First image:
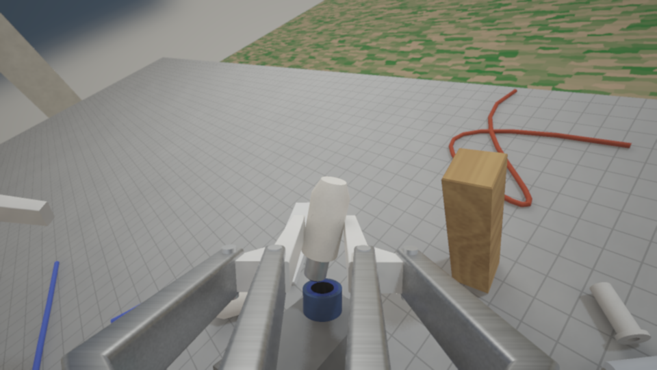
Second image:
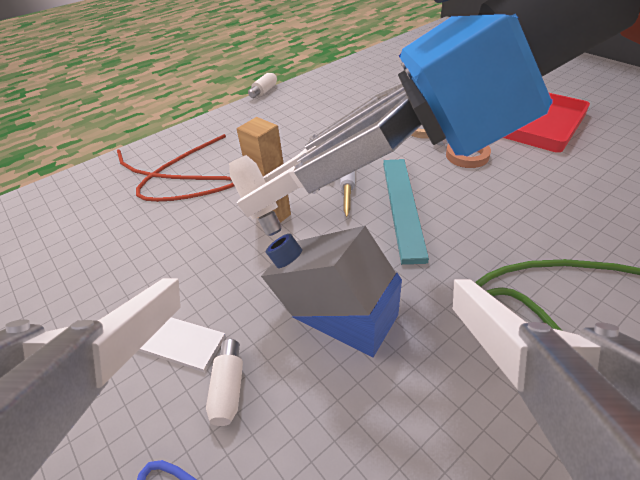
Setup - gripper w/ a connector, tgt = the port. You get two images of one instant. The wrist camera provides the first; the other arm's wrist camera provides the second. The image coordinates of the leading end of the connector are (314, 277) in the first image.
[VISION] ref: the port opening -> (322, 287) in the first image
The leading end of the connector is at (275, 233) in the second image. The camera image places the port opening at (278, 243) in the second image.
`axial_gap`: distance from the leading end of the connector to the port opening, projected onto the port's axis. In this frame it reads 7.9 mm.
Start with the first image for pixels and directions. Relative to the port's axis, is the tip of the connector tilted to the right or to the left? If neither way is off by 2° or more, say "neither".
left
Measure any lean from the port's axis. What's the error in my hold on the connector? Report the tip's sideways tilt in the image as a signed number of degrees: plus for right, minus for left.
-11°
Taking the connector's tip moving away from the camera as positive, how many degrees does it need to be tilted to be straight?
-6°
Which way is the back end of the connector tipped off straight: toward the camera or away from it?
The back end is tipped toward the camera.
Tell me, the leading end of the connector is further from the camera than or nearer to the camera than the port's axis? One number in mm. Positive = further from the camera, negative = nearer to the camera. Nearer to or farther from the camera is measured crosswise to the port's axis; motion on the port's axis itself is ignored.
-3.9
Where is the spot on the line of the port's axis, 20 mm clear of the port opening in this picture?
(322, 250)
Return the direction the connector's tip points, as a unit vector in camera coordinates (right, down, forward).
[-0.18, 0.94, 0.28]
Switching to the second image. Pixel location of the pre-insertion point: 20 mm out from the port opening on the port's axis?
(259, 218)
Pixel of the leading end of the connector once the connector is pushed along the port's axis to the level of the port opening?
(282, 243)
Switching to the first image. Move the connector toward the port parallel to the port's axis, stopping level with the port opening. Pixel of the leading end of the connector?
(314, 291)
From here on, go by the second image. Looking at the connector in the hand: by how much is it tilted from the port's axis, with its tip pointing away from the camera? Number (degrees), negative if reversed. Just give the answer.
-8
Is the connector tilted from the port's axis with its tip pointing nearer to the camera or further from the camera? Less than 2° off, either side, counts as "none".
nearer
